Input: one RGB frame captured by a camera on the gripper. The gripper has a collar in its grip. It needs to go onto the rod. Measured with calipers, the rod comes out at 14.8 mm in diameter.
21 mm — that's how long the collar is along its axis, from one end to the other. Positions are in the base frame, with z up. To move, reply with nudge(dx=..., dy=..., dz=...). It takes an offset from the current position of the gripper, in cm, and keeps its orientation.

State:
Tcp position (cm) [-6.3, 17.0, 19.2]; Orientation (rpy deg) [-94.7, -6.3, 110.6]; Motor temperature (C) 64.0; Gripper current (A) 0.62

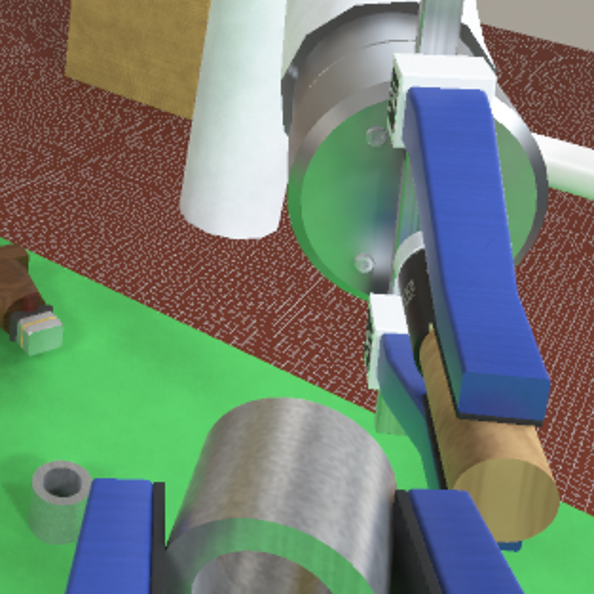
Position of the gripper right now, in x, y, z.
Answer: [-6.3, 17.0, 19.2]
